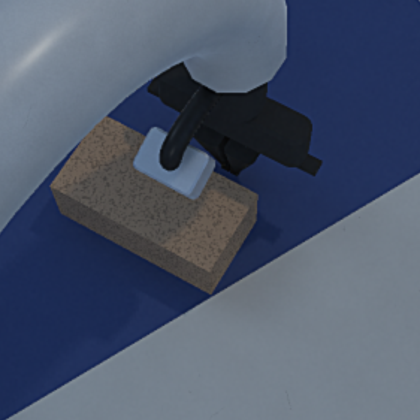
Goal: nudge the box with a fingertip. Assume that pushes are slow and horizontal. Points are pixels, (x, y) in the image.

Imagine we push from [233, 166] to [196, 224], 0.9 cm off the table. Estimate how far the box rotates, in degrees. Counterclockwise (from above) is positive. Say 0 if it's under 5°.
-24
